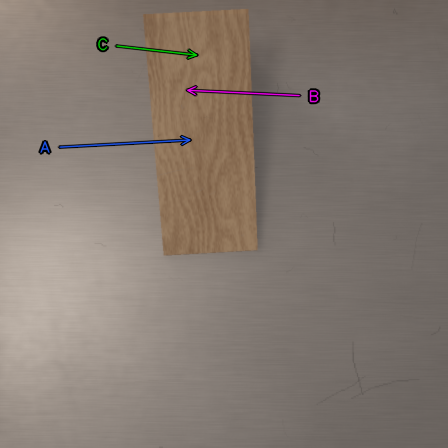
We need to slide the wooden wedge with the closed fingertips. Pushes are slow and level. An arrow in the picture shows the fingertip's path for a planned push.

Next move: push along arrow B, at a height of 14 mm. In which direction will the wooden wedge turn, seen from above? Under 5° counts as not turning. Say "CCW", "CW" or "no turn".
CCW
